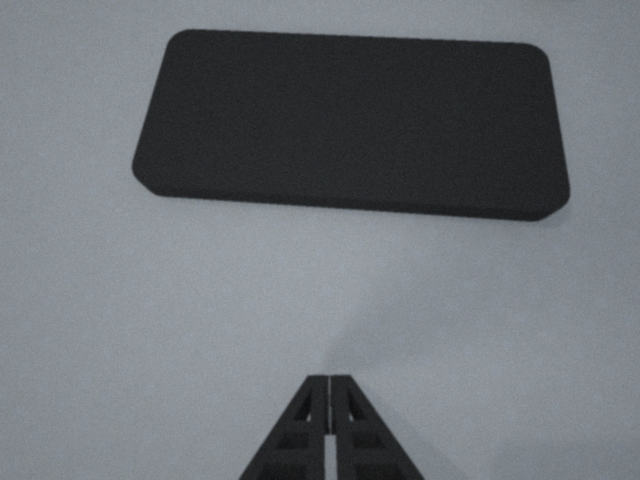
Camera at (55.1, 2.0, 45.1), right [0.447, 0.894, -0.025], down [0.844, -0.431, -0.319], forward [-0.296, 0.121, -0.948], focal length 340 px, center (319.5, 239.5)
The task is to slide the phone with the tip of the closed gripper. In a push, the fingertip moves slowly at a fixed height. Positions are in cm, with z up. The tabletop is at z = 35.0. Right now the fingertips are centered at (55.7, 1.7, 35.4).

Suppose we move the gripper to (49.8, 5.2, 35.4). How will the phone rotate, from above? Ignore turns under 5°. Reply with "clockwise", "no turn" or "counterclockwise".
no turn

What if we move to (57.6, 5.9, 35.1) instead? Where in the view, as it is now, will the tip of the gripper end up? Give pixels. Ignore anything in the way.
(497, 375)
